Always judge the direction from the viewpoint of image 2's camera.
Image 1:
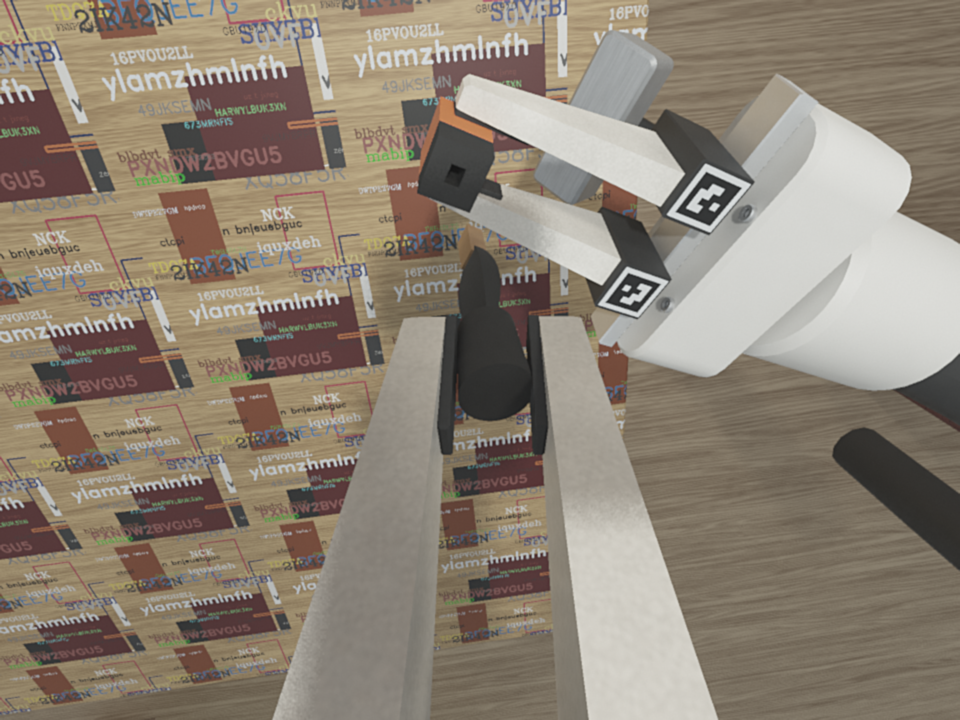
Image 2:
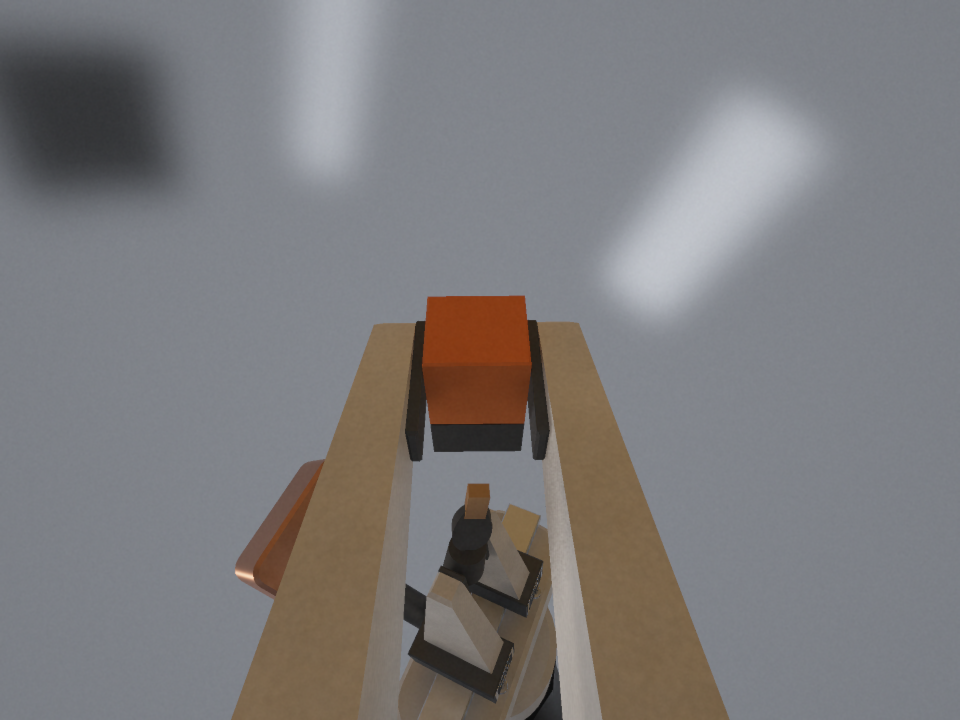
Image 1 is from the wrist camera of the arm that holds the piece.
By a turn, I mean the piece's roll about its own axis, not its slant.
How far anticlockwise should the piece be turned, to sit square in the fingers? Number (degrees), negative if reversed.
-26.9
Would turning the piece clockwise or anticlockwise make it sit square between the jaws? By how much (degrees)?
clockwise, 26.9°
